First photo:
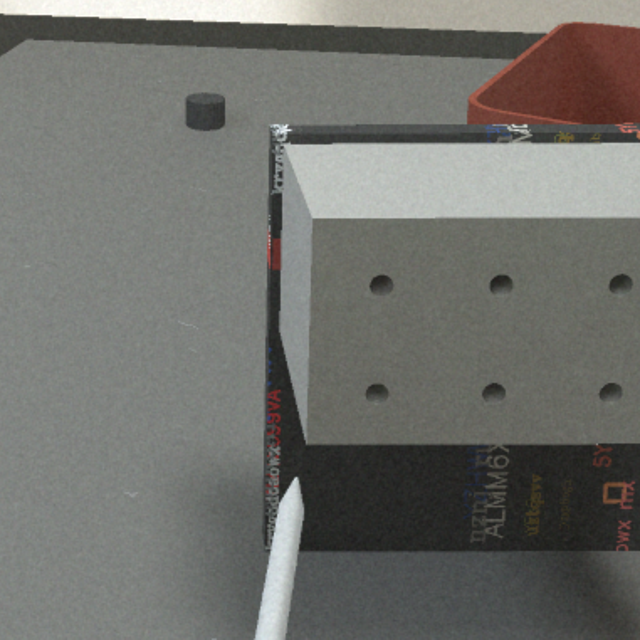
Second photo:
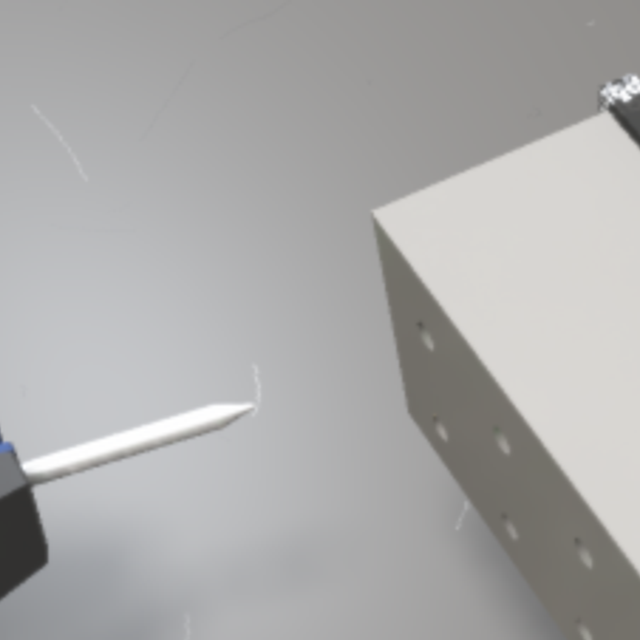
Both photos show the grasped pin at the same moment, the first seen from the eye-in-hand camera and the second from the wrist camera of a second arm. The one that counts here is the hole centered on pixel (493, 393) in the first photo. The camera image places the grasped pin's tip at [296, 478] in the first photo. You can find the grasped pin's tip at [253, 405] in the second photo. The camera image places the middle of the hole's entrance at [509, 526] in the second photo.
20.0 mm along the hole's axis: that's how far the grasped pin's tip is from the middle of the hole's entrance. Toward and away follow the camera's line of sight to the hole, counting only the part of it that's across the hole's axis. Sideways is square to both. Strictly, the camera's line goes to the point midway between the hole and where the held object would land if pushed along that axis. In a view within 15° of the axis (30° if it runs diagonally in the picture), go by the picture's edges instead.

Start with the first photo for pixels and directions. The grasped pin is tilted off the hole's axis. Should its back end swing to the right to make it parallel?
Yes
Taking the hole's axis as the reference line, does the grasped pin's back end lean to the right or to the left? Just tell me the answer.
Left
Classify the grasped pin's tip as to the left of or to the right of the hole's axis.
Left
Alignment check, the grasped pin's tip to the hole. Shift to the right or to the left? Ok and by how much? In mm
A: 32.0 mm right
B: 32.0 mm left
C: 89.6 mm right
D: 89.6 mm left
A
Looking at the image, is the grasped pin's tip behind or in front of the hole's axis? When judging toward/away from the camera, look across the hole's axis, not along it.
In front
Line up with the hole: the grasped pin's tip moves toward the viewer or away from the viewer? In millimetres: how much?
Away, 13.7 mm
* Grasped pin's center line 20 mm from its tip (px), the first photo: [274, 613]
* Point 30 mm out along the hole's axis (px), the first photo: [580, 539]
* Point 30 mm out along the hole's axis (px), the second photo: [304, 630]
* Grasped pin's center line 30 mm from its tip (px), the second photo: [41, 470]
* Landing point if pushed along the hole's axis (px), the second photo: [384, 346]
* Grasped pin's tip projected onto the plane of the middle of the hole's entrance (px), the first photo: [278, 389]
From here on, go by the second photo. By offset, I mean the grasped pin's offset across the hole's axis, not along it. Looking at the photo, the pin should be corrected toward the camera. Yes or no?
Yes
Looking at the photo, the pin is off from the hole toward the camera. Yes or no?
No
